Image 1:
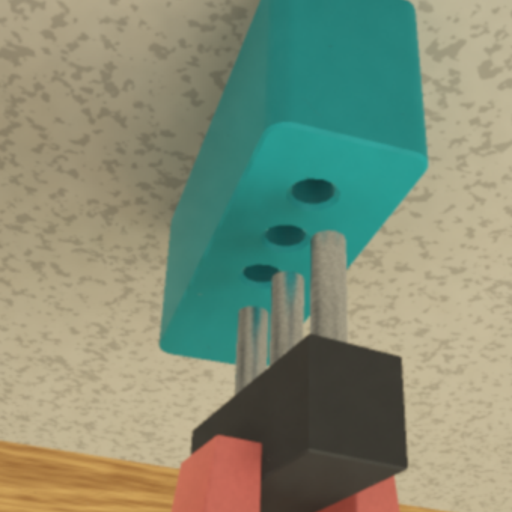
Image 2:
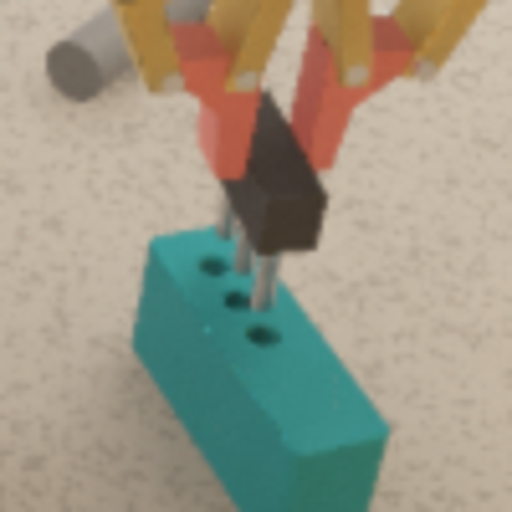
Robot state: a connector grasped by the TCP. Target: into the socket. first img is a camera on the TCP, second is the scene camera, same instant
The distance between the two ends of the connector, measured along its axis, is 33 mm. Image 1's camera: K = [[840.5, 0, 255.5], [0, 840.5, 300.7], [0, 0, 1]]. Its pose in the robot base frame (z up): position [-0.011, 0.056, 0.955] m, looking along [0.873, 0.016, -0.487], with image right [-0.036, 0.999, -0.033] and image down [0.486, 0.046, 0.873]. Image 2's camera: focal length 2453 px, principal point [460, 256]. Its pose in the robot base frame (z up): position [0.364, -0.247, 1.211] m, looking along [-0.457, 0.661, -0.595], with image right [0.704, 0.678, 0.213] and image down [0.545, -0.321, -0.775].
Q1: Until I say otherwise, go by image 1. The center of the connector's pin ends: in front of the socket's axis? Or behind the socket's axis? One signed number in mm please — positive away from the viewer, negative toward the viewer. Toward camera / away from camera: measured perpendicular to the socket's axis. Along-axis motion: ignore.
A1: -0.9
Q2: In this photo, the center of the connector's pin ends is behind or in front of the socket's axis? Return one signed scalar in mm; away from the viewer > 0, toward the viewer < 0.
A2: -0.9
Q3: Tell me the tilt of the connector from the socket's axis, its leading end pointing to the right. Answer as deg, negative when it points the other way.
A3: 0
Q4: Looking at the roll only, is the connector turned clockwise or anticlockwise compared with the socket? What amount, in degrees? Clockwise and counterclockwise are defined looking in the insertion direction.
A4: 8 deg clockwise
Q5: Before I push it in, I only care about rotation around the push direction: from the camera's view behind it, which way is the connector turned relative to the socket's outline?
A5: Clockwise
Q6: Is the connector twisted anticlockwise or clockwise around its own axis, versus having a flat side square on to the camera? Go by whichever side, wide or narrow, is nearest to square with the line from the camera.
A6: Clockwise
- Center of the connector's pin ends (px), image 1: [287, 279]
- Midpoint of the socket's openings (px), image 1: [285, 239]
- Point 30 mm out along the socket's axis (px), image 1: [281, 423]
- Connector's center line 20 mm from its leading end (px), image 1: [285, 405]
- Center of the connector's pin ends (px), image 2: [242, 268]
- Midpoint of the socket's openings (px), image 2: [238, 299]
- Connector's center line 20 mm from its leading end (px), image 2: [258, 193]
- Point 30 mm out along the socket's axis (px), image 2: [261, 187]
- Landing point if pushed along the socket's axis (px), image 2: [237, 296]
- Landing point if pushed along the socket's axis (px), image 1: [288, 236]
